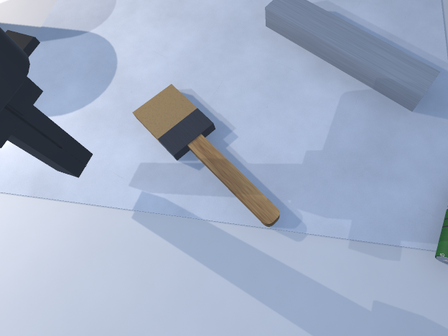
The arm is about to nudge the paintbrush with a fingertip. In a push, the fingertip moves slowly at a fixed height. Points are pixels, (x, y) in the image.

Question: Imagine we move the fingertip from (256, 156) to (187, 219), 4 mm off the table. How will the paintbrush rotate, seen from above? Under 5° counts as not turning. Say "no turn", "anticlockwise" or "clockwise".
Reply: clockwise
